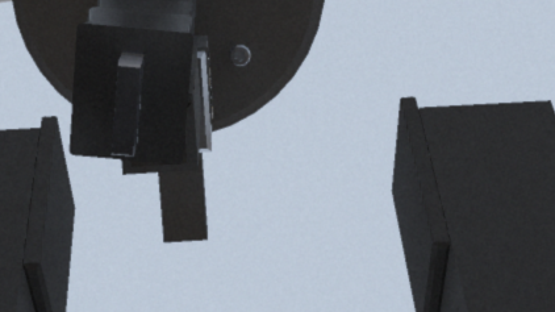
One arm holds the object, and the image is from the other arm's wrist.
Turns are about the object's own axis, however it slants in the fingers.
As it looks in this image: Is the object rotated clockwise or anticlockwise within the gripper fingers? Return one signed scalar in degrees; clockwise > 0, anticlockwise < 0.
+9
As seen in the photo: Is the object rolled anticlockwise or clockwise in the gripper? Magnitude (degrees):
clockwise, 9°
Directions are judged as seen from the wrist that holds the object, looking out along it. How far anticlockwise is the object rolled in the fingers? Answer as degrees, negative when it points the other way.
+9
